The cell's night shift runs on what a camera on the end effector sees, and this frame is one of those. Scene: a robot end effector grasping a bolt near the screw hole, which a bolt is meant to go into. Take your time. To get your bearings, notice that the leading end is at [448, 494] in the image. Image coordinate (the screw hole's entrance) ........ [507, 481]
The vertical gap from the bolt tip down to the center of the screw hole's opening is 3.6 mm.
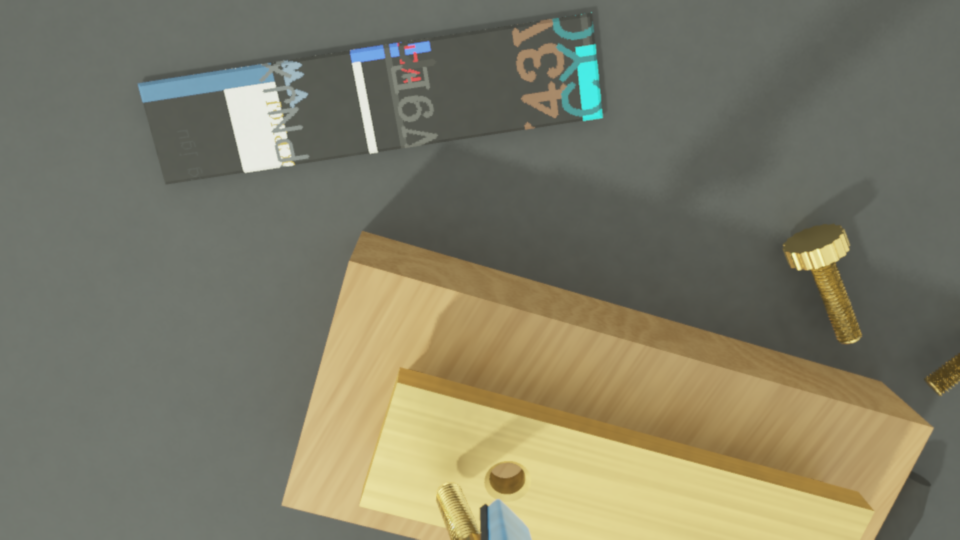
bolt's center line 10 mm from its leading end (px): [462, 527]
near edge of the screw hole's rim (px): [507, 465]
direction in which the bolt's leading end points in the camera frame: [-0.25, -0.28, 0.93]
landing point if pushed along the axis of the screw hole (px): [448, 482]
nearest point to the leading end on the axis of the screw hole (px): [508, 493]

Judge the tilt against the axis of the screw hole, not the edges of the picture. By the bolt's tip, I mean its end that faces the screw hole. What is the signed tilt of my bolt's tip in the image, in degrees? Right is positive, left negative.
-13°

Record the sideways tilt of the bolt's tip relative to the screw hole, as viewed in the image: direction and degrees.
Left, 13°

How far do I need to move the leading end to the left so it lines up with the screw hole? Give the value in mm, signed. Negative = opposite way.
-10.5
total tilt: 13°
